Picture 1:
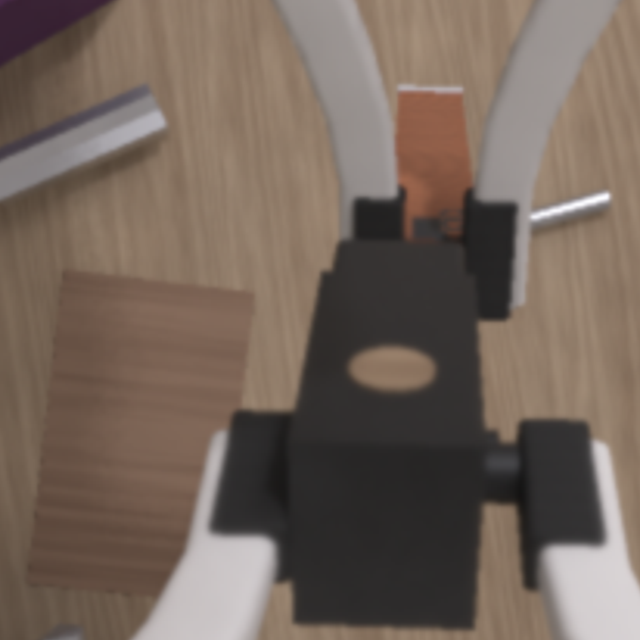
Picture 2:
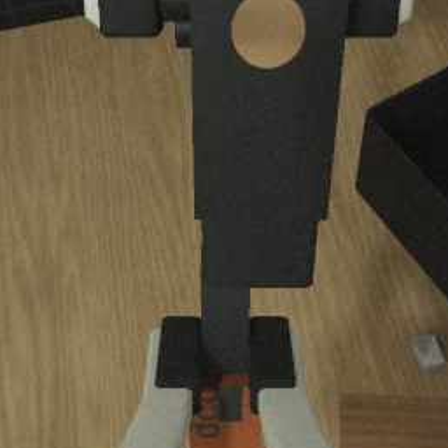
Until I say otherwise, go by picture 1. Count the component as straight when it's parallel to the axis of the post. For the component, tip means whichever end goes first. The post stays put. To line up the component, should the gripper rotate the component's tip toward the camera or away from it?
Rotate the tip 3° away from the camera.

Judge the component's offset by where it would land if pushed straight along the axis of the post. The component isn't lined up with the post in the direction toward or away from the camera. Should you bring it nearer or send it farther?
Farther

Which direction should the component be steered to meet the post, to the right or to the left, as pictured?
It should be steered to the right.
